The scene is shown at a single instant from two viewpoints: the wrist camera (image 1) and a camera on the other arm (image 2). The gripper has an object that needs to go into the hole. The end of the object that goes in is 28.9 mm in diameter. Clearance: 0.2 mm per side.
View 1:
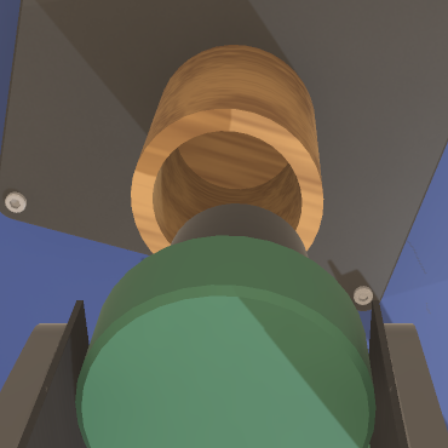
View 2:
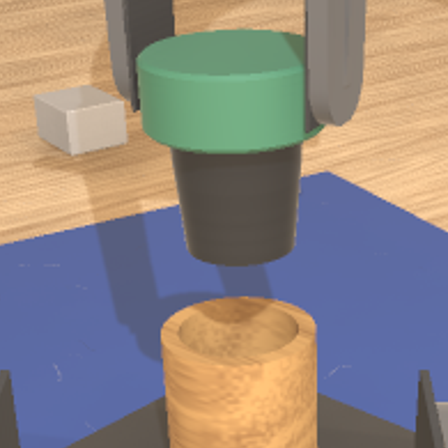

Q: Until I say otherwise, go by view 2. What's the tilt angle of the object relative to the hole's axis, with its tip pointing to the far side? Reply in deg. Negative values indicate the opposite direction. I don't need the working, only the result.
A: 0
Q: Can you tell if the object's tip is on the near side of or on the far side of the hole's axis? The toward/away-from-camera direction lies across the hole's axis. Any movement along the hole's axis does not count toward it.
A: near side
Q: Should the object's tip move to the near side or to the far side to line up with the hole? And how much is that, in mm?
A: far side, 3.3 mm
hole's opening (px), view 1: (227, 203)
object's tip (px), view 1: (238, 269)
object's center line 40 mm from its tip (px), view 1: (227, 405)
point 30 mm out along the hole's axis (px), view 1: (218, 276)
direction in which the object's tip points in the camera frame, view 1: [0.00, -0.56, 0.83]
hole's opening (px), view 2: (238, 329)
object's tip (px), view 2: (241, 244)
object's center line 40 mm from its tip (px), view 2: (232, 67)
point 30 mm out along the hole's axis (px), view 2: (232, 211)
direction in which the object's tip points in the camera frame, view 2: [0.02, 0.85, 0.53]
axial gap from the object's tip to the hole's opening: 23.2 mm
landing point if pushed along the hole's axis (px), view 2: (245, 335)
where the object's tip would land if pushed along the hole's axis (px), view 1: (242, 214)
